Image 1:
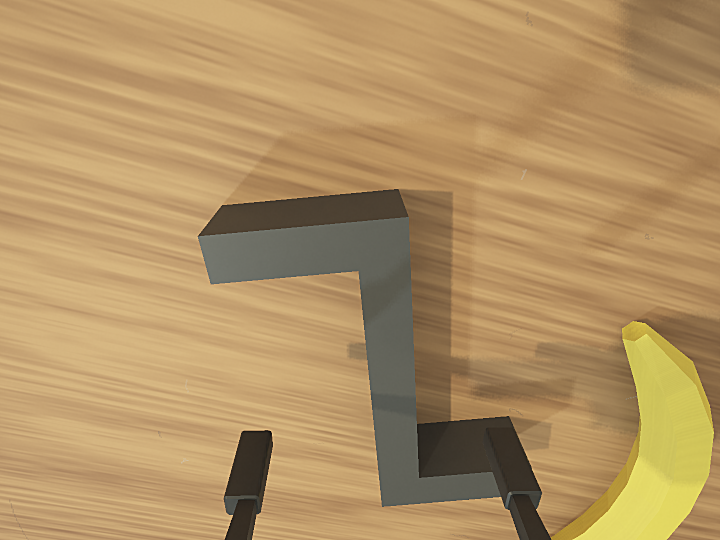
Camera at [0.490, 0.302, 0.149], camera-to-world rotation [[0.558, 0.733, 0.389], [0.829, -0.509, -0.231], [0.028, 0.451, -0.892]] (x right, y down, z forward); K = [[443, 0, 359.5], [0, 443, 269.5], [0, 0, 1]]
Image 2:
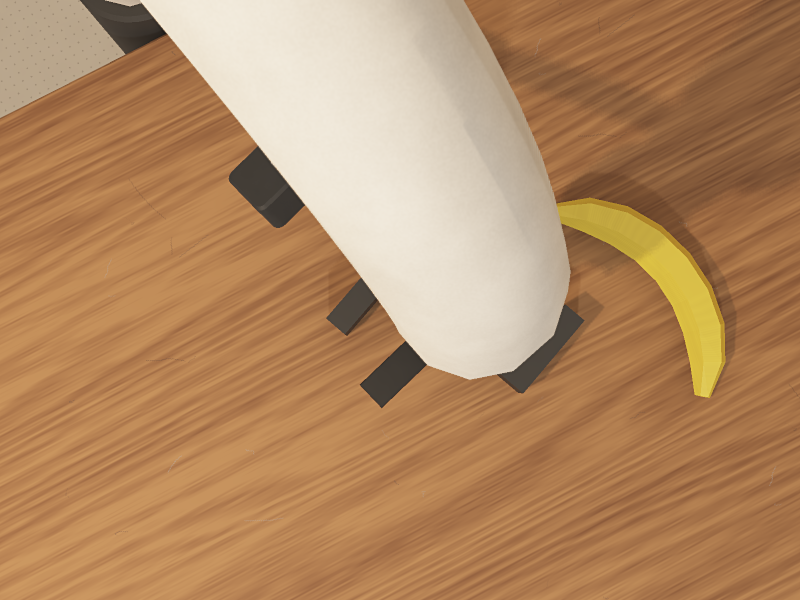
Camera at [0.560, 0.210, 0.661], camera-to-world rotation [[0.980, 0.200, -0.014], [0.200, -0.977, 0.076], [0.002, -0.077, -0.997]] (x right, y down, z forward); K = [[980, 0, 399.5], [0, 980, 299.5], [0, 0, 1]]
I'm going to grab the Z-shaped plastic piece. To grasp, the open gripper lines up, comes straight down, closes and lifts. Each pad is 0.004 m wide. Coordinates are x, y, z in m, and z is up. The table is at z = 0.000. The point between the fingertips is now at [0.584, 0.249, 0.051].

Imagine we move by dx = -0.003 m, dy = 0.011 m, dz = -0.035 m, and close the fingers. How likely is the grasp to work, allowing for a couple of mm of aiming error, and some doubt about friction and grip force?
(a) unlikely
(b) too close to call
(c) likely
c

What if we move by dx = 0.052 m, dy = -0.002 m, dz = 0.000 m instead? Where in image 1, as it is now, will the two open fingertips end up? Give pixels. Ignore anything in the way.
[361, 527] and [542, 524]
